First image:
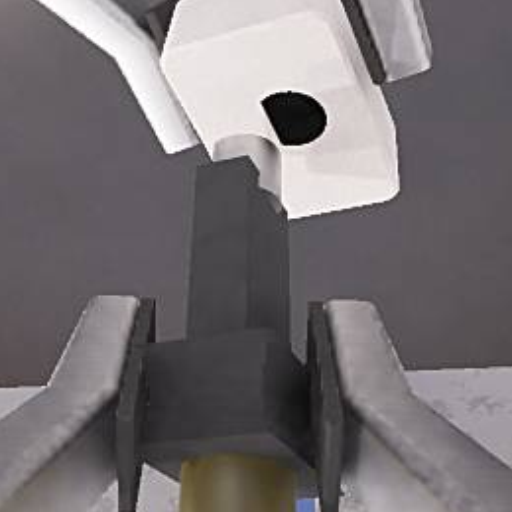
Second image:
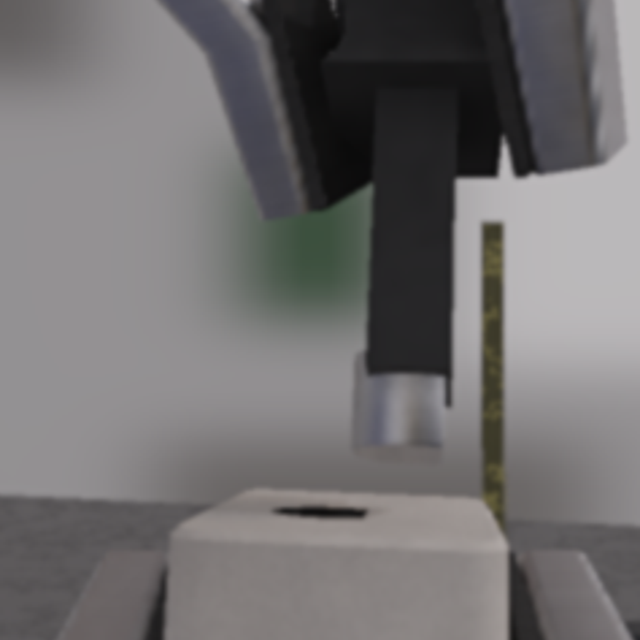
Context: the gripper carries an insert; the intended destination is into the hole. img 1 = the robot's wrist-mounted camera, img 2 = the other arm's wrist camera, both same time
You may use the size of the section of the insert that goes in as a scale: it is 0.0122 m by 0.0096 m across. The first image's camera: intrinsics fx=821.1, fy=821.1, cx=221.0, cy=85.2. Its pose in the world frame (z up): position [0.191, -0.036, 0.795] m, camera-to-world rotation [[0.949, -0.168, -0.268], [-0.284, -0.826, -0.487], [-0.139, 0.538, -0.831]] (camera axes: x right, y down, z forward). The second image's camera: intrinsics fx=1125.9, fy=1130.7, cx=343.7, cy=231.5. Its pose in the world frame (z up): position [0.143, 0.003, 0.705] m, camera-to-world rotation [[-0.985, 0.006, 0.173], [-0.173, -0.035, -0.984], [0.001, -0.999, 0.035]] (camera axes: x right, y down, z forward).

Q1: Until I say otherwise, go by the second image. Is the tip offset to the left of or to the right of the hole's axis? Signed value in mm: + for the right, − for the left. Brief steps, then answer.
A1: Tip at (409, 455), hole at (331, 512)
Gap along the axis ≈ 6.0 mm
Pushed straight in, it lands at (407, 515)
Its miss has a component of 76.4 px to the right
Scale that way ≈ 9.79 px/mm
Offset = 76.4 / 9.79 = 7.8 mm
=> 7.8

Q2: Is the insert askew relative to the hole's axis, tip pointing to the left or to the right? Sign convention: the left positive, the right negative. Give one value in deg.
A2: 1

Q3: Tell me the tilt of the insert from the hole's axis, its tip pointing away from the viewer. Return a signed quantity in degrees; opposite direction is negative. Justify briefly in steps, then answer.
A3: If it were straight, the insert would be seen about 87° from end-on
It's seen about 100° from end-on
Its back end leans 100 - 87 = 13° away from the viewer, so its tip points toward the viewer
=> -13
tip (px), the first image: (244, 153)
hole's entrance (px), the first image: (290, 119)
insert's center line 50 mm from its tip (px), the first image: (238, 475)
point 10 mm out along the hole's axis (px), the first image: (286, 160)
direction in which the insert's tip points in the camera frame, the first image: [0.03, -0.77, 0.63]
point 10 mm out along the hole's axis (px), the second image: (334, 413)
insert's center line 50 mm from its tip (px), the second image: (421, 29)
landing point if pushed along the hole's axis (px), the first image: (248, 129)
